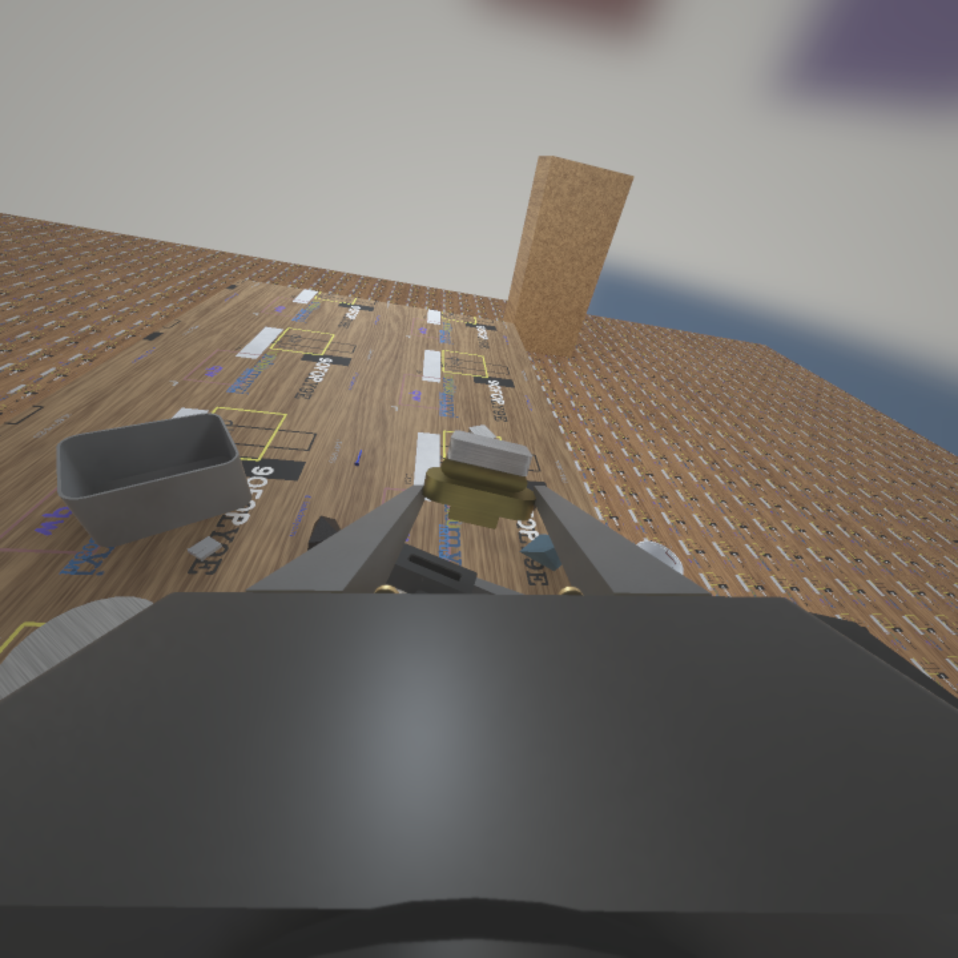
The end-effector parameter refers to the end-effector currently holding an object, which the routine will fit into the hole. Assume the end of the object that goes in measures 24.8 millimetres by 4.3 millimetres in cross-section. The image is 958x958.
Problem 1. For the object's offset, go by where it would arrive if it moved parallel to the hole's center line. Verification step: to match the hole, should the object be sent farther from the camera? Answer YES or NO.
NO
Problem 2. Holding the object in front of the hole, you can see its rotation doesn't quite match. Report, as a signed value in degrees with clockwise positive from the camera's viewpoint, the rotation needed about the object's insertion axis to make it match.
+6 degrees
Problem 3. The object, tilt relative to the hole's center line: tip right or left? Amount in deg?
right, 7°
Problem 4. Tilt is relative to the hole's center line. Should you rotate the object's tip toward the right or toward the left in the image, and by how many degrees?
Toward the left, 7°
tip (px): [471, 522]
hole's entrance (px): [435, 567]
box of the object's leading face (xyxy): [448, 516, 494, 529]
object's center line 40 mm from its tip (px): [490, 445]
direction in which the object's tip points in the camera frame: [-0.23, 0.94, 0.24]
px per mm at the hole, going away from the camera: 1.1
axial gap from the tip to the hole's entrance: 25.2 mm
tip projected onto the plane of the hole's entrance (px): [455, 564]
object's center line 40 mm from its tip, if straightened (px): [501, 449]
